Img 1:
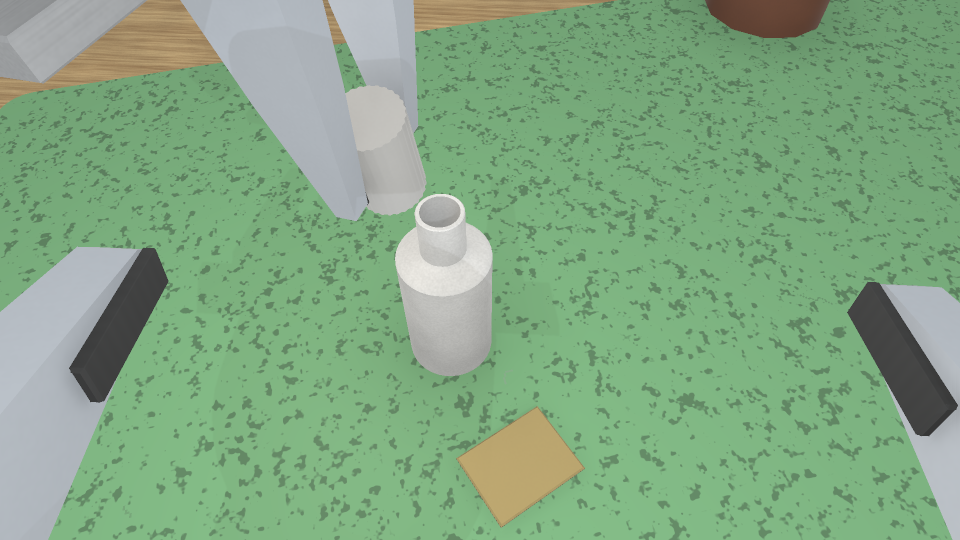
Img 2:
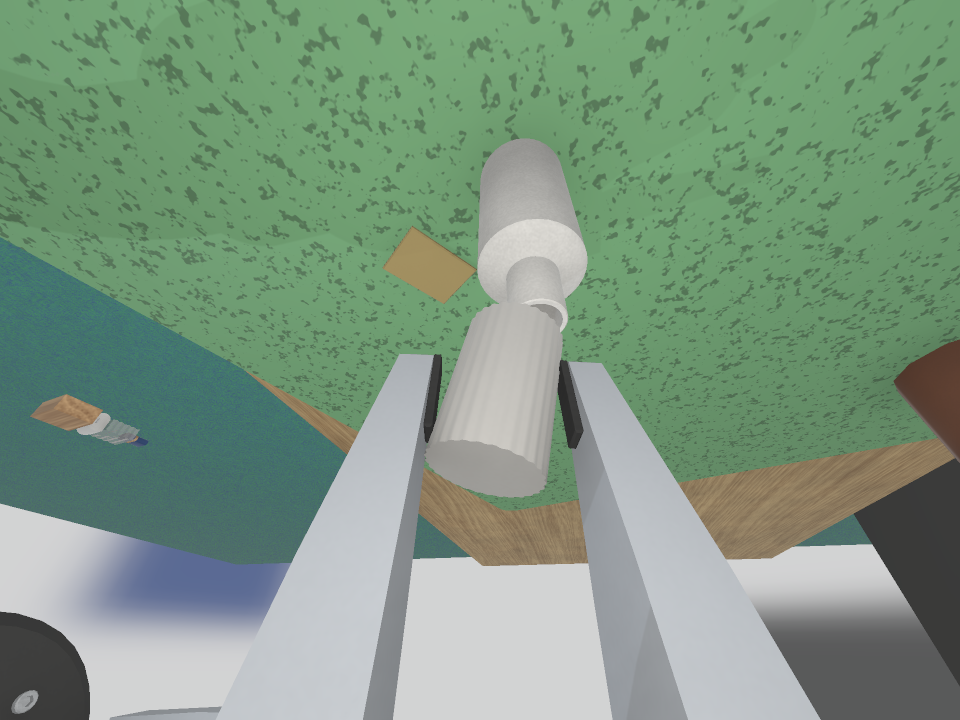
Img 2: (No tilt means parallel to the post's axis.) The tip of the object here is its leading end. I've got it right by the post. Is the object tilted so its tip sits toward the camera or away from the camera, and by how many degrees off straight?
Tip away from the camera, 3°
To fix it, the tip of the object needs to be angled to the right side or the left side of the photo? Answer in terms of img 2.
It needs to be angled to the left side.
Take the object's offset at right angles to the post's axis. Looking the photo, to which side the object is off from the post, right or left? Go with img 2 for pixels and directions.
Left
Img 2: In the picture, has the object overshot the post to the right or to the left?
It has overshot to the left.
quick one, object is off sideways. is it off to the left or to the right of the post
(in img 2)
to the left
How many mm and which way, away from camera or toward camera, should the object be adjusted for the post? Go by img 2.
11 mm away from the camera.
